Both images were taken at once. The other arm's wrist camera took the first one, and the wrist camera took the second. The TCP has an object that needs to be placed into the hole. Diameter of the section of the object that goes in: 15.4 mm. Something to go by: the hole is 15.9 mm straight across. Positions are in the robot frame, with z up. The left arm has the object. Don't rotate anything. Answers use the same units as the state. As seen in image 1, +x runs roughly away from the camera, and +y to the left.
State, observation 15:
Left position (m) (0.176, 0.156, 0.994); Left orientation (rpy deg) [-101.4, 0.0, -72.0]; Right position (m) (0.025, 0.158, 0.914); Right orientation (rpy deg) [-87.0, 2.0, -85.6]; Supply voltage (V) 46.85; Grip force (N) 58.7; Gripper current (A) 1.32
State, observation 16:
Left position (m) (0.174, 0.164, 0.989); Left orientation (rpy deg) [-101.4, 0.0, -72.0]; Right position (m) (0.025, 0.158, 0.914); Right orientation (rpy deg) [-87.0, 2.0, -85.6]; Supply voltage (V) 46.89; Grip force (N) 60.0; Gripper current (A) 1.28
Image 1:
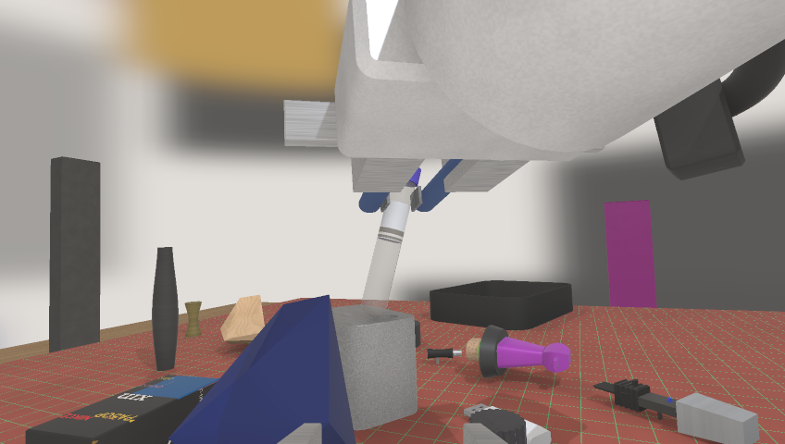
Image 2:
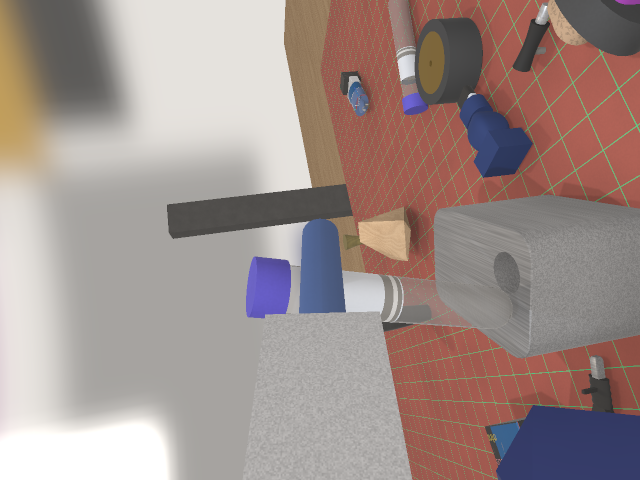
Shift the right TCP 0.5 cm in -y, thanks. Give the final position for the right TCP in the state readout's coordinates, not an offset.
(0.025, 0.153, 0.914)
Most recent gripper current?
1.28 A
